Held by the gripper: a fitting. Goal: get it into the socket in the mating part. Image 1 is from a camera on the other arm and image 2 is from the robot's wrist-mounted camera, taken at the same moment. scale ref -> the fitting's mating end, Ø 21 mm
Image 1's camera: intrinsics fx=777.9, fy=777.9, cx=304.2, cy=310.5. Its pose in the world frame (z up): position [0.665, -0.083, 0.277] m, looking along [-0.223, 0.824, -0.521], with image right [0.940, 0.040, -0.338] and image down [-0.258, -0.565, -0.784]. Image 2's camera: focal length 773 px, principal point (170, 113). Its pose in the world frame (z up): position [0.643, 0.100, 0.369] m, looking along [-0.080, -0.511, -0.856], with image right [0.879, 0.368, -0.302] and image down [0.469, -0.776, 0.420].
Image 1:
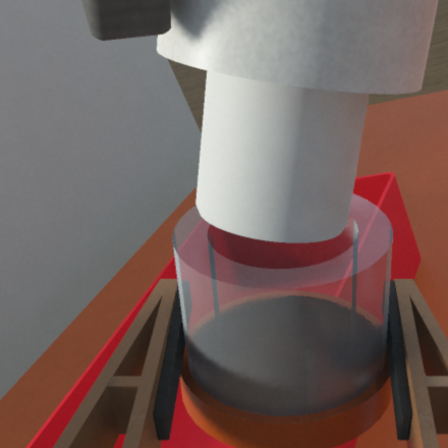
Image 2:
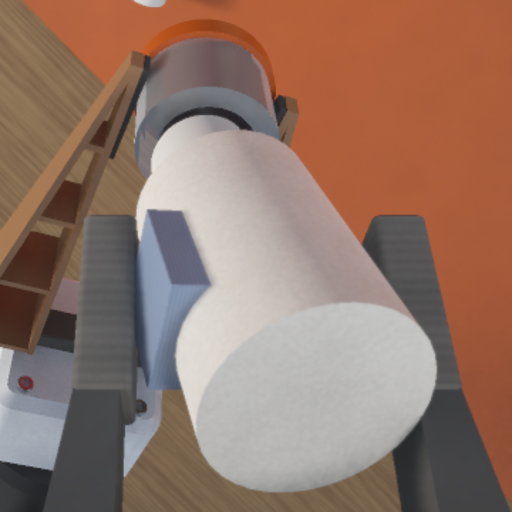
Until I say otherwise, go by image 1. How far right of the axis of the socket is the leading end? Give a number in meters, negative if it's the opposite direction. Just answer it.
-0.0015

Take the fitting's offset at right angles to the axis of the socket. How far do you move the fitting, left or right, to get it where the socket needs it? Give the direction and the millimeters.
1.5 mm right

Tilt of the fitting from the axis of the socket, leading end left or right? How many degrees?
Left, 9.1°

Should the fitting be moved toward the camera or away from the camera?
away from the camera

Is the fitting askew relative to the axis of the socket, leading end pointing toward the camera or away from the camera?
Toward
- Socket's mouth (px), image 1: (282, 229)
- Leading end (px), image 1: (271, 217)
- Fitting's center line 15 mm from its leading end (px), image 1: (285, 107)
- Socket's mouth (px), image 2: (207, 148)
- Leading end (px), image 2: (199, 157)
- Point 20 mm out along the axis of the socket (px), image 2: (211, 210)
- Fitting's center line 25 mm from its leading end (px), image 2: (232, 224)
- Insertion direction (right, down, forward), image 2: [0.00, -0.55, 0.83]
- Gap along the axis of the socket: 0.0025 m
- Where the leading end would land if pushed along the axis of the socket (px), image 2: (199, 150)
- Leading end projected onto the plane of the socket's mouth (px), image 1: (272, 233)

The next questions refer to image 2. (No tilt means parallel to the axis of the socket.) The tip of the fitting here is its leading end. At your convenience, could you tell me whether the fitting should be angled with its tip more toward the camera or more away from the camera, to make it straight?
Toward

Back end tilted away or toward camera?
toward

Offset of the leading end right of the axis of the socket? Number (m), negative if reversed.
-0.0017

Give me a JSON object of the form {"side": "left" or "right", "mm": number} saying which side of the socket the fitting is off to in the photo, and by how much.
{"side": "left", "mm": 1.7}
